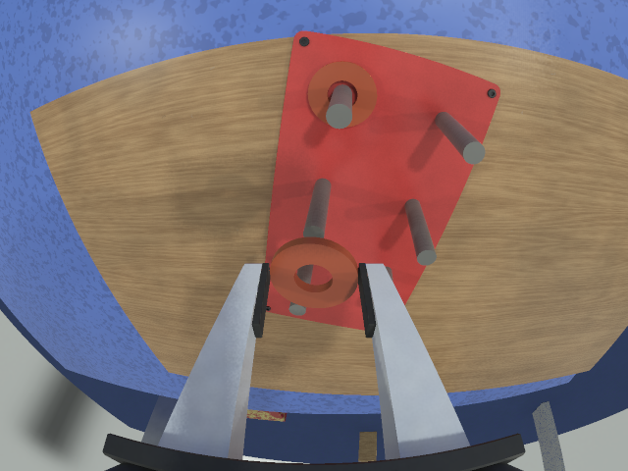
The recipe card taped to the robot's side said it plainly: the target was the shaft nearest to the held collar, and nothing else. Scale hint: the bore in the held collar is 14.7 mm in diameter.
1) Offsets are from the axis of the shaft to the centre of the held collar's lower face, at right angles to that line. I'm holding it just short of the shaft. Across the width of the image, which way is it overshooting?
To the right.
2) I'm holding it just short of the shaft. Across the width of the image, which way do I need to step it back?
To the left.
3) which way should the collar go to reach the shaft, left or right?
left
